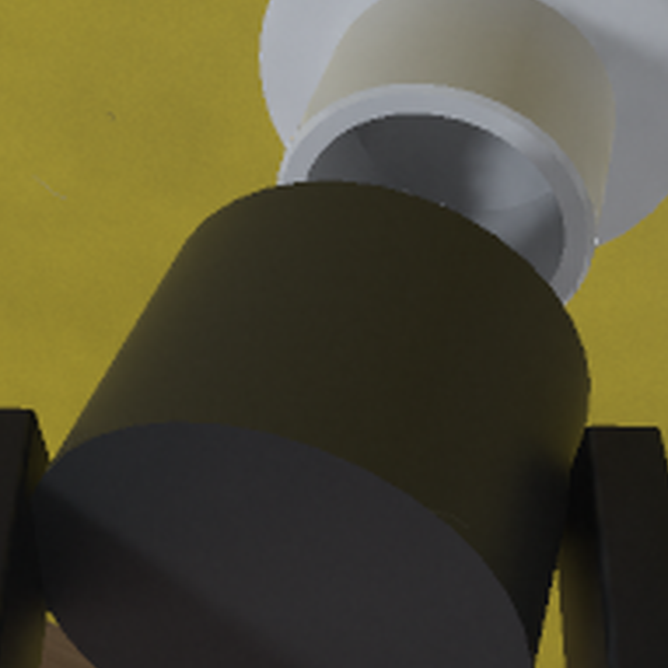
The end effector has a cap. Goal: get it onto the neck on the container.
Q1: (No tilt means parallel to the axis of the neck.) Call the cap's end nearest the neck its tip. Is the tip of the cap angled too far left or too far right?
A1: Too far right
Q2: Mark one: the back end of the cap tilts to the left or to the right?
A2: left
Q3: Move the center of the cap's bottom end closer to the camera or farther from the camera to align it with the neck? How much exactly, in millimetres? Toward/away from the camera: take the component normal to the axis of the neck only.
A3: 0 mm
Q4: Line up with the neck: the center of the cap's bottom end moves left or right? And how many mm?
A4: 1 mm right
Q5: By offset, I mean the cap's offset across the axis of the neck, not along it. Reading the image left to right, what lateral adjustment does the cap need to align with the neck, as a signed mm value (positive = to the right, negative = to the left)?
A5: +1 mm
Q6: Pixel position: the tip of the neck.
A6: [430, 225]
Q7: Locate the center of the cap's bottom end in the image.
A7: [369, 358]
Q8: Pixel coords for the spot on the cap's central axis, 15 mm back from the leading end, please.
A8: [313, 499]
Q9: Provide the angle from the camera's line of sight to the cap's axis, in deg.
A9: 45
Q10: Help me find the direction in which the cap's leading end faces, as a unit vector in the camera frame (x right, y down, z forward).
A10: [0.30, -0.56, 0.77]
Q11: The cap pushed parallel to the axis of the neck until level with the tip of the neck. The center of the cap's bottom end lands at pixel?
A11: [417, 216]
